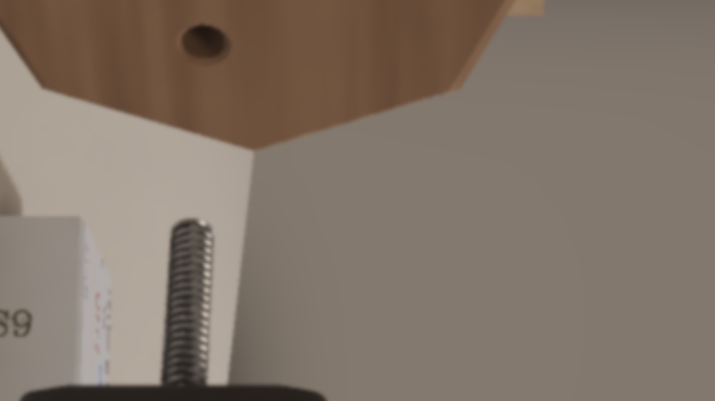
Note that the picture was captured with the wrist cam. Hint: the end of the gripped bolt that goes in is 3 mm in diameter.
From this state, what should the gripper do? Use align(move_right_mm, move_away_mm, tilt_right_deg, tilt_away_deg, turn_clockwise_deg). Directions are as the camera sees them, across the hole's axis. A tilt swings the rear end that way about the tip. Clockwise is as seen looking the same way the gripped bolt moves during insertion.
align(-0.1, -0.1, 0, 0, 0)
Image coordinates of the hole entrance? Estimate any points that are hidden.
(203, 45)
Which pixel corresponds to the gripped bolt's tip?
(192, 231)
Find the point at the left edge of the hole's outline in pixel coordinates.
(180, 43)
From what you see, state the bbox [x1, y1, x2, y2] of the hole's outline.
[180, 28, 225, 61]
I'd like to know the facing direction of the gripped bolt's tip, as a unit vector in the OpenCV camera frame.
[-0.01, -0.75, 0.66]
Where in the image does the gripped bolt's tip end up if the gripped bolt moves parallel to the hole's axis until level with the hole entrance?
(204, 45)
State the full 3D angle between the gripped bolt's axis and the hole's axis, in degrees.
0
